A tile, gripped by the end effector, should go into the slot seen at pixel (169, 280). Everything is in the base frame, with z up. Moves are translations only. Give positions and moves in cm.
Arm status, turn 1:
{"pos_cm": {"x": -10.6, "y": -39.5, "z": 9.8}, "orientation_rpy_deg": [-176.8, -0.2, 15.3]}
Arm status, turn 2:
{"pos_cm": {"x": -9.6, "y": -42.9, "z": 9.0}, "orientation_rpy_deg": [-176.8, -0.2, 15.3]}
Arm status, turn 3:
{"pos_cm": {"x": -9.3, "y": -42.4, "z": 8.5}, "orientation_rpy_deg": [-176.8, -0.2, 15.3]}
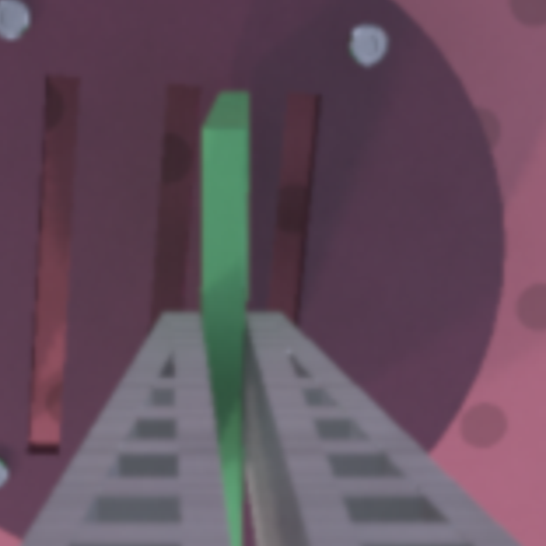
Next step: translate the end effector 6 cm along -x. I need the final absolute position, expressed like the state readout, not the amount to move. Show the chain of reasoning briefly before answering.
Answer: Now at {"x": -9.3, "y": -42.4, "z": 8.5}
Move by {"x": -6.0, "y": 0.0, "z": 0.0}
x: -9.3 - 6.0 = -15.3
y: -42.4 + 0.0 = -42.4
z: 8.5 + 0.0 = 8.5
=> {"x": -15.3, "y": -42.4, "z": 8.5}

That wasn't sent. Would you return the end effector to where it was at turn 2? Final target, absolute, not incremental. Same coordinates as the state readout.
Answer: {"x": -9.6, "y": -42.9, "z": 9.0}

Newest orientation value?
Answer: [-176.8, -0.2, 15.3]
